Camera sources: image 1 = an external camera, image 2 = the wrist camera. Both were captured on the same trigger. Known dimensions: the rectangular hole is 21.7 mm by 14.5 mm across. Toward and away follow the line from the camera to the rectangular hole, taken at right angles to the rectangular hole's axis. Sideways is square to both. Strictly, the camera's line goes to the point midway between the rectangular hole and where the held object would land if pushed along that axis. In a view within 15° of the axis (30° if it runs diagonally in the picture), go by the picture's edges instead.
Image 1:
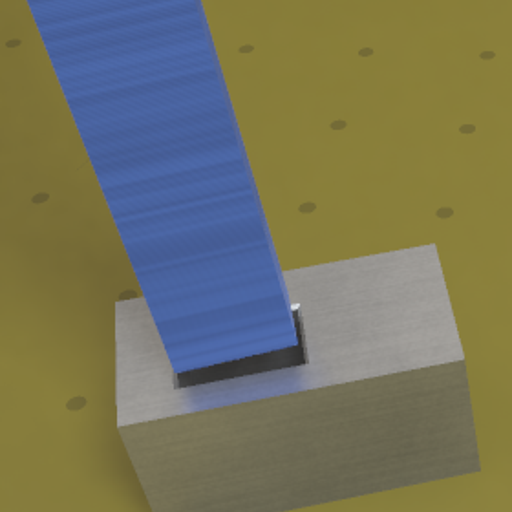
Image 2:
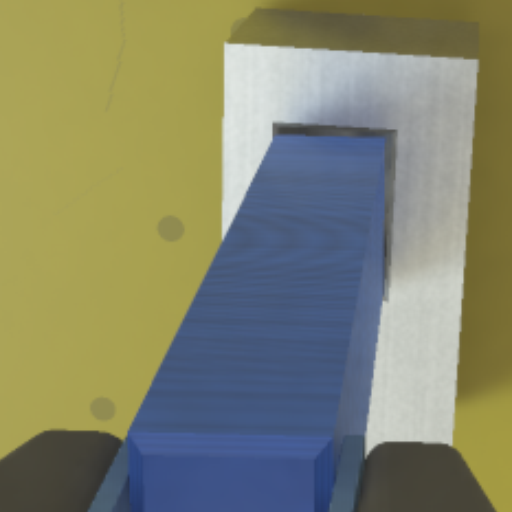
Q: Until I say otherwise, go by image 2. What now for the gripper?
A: It's lined up and straight, so guide it straight in.

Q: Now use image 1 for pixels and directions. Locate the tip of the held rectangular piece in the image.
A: (234, 337)

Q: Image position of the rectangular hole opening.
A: (238, 345)

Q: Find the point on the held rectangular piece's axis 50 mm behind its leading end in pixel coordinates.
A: (149, 88)

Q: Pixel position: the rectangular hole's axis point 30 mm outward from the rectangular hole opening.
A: (196, 209)

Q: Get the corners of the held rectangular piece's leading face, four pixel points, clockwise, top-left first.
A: (178, 328), (284, 304), (292, 346), (183, 372)

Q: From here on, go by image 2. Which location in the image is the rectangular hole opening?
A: (331, 213)

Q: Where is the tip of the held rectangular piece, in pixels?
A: (330, 215)

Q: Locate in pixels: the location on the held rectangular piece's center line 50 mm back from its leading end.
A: (297, 337)

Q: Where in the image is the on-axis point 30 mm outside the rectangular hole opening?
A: (307, 285)

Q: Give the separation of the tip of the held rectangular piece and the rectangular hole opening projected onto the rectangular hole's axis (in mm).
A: 2 mm

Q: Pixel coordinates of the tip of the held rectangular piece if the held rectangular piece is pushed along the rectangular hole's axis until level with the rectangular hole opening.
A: (331, 211)

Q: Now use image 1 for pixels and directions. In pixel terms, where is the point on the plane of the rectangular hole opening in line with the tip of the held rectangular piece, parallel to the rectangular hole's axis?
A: (237, 345)
